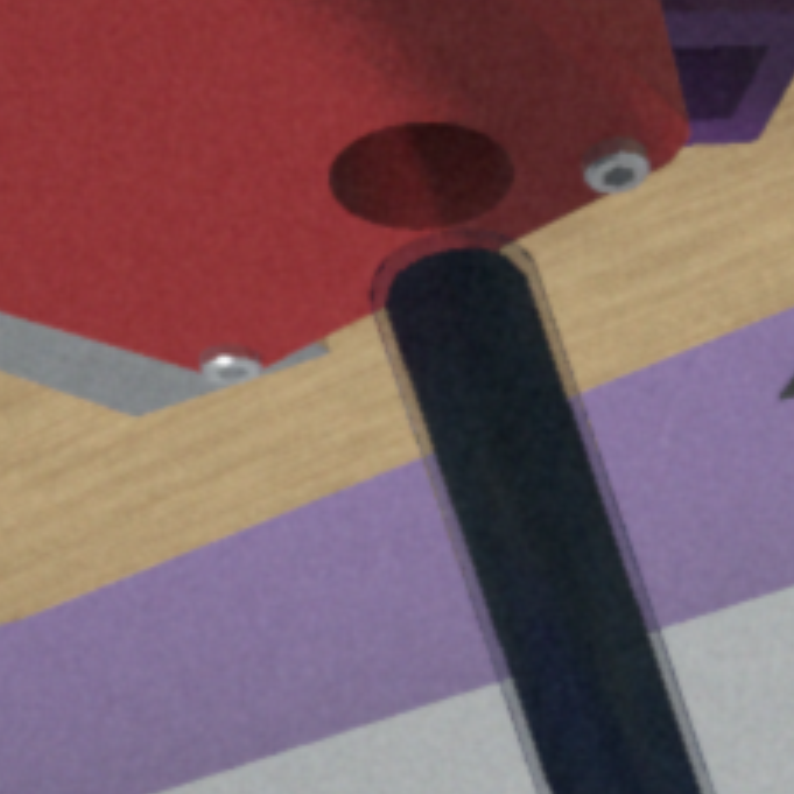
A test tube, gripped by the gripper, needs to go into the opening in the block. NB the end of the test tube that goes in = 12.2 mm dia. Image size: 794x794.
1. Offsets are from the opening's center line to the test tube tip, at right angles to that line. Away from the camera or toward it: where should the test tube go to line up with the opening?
Away from it
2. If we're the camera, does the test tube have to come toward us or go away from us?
away from us
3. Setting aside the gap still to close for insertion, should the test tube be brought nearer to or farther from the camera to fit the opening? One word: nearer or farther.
farther
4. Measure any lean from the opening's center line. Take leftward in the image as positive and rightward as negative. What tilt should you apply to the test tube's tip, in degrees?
-5°
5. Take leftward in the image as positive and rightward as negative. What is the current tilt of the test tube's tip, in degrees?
5°
